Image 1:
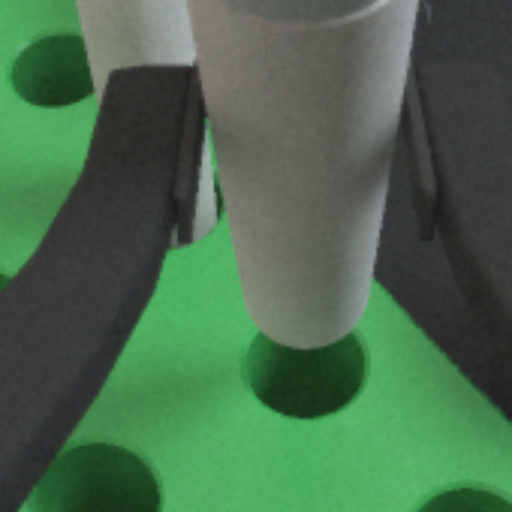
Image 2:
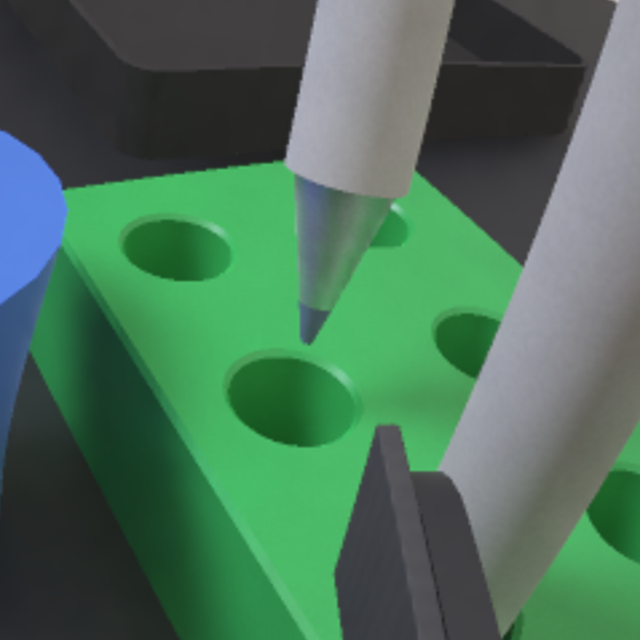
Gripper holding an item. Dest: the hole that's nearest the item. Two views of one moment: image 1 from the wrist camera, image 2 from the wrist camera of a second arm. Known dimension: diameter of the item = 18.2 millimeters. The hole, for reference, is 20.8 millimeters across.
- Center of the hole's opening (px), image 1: (305, 361)
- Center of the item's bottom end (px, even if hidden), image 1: (306, 331)
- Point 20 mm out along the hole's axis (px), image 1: (304, 304)
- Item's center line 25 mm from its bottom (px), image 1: (305, 290)
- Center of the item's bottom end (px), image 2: (306, 342)
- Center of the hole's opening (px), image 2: (293, 395)
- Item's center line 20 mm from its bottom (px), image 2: (337, 218)
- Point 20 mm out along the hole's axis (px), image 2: (320, 295)
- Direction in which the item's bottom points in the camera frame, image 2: [-0.15, 0.88, 0.45]
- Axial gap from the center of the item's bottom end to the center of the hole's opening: 0.0110 m
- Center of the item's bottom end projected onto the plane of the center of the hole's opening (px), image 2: (291, 394)
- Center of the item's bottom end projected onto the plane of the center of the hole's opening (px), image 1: (306, 361)

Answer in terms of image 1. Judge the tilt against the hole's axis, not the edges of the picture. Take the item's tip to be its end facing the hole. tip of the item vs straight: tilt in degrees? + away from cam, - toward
+14.7°

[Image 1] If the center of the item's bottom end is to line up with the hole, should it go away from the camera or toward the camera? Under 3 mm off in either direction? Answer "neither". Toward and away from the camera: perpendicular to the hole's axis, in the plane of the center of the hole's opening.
neither
